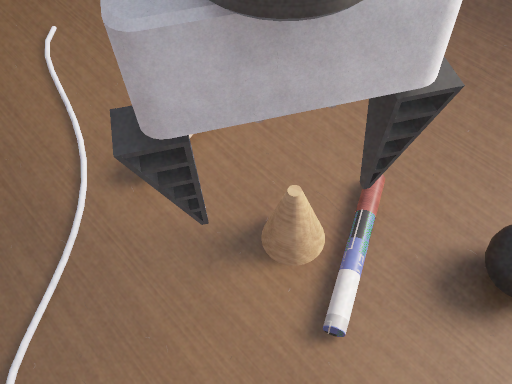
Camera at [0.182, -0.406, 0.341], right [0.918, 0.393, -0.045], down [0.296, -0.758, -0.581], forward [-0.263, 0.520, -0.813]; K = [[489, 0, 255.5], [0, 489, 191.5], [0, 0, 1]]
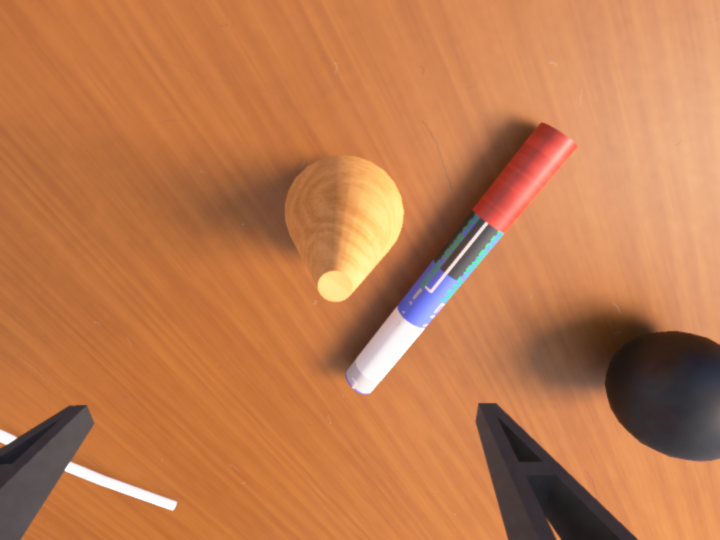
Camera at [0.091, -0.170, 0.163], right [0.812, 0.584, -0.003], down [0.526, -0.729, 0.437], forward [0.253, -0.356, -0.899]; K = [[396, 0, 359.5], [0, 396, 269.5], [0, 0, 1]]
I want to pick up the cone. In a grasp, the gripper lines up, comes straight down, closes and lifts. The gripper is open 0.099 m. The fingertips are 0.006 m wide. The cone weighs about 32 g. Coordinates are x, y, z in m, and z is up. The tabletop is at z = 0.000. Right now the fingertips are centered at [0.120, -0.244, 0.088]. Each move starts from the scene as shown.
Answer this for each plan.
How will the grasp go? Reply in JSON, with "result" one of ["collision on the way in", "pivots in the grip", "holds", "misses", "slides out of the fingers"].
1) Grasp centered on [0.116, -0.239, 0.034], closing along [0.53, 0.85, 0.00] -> {"result": "slides out of the fingers"}
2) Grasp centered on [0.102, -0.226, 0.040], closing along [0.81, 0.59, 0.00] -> {"result": "holds"}
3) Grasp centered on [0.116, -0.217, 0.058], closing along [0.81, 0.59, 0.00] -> {"result": "holds"}
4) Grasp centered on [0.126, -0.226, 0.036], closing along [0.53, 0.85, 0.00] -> {"result": "slides out of the fingers"}
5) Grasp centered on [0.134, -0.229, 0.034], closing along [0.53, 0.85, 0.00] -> {"result": "misses"}
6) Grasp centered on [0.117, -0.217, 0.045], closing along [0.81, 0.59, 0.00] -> {"result": "holds"}
